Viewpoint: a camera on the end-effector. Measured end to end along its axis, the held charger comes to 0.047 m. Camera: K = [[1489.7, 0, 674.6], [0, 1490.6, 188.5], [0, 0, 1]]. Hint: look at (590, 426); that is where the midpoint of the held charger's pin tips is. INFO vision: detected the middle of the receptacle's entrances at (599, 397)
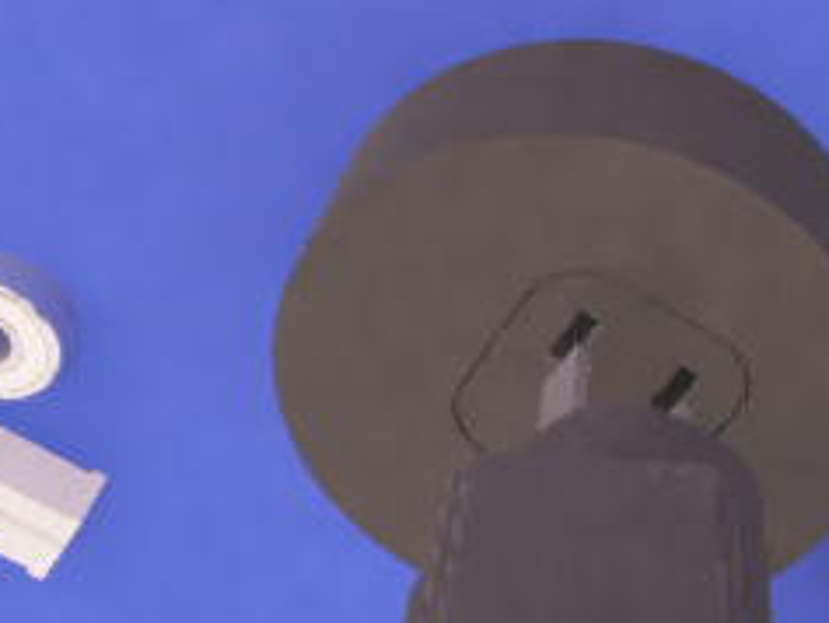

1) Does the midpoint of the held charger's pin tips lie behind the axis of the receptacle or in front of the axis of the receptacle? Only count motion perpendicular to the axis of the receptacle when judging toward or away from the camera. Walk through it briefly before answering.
Tip at (590, 426), receptacle at (599, 397)
Gap along the axis ≈ 8.1 mm
Pushed straight in, it lands at (599, 378)
Its miss has a component of 19.1 px toward the viewer
Scale that way ≈ 7.12 px/mm
Offset = 19.1 / 7.12 = 2.7 mm
So: in front

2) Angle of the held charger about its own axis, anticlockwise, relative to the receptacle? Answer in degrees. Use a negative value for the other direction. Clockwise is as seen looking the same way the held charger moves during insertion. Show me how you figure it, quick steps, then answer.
Across its tip, its midline runs from (533, 395) to (645, 457)
Matched to the receptacle, that would run from (531, 397) to (647, 454)
So it's rolled about 3° clockwise
So: -3

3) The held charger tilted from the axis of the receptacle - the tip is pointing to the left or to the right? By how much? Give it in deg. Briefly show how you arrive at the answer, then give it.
Tip at (590, 426)
10 mm back along its center line: (585, 490)
If it were straight, that would be at (577, 492)
The difference has a component of 7.4 px to the right
At about 10.11 px/mm, that's 7.4 / 10.11 = 0.7 mm
Its rear end leans asin(0.7 / 10) = 4° that way, so its tip points to the left
So: left, 4°
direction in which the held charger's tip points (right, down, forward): [-0.01, -0.49, 0.87]
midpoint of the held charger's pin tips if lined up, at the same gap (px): (590, 446)
